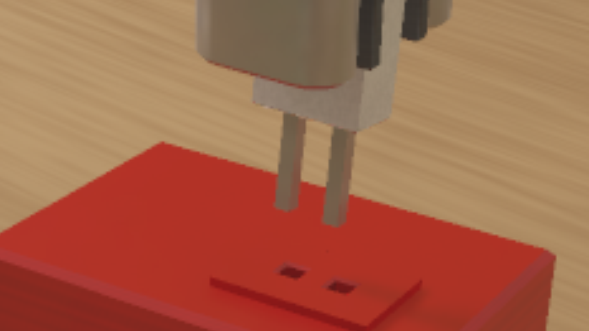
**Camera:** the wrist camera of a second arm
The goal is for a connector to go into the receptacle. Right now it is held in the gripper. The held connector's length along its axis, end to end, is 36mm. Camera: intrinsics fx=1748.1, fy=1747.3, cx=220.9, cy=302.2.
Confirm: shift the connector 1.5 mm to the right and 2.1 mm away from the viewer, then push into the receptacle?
Not yet. That move goes the wrong way. Swing the connector's back end 2° to the left and 4° toward the viewer, pivoting on its tip. Twist it 3° anticlockwise, as seen from its back end. Shift the connector 1.5 mm to the right and 2.1 mm toward the viewer. Then slide it straight in.

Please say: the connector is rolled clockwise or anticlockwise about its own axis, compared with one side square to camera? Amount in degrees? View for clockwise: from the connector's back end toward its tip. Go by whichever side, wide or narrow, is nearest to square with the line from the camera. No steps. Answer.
30° clockwise
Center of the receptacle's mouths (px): (316, 277)
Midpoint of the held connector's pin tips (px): (309, 215)
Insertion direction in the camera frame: [-0.03, 0.88, 0.47]
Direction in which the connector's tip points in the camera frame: [-0.08, 0.91, 0.42]
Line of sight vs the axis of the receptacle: 63°
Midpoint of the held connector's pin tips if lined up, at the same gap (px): (319, 222)
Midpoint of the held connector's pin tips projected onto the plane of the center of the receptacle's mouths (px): (306, 270)
